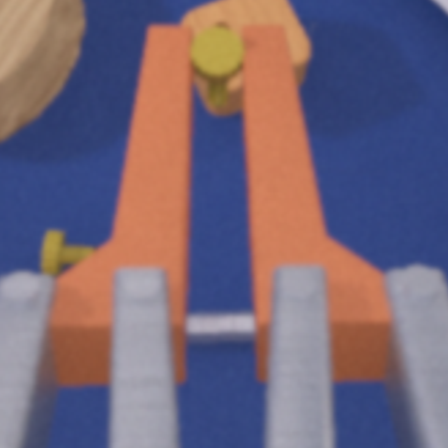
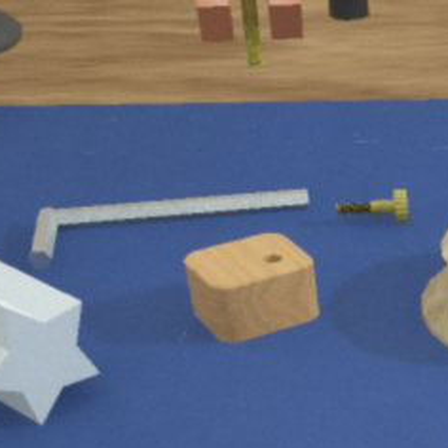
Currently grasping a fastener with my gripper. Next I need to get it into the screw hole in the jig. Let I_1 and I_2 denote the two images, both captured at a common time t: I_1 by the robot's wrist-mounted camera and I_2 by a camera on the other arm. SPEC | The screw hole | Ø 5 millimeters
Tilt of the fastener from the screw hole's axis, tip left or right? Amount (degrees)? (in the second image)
left, 1°
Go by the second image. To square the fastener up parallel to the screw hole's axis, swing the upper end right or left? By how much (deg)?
left, 1°
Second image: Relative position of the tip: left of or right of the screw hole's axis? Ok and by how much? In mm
right, 2.4 mm
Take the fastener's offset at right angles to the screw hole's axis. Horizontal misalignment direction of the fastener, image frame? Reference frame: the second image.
right
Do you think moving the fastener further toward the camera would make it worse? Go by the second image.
No
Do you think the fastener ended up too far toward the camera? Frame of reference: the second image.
No
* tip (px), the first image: (218, 98)
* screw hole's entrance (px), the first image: (221, 30)
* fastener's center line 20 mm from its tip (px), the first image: (217, 51)
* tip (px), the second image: (255, 64)
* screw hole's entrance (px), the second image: (272, 259)
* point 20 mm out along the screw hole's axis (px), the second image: (262, 182)
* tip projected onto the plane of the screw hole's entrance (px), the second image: (274, 205)
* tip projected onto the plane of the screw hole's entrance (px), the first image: (214, 162)
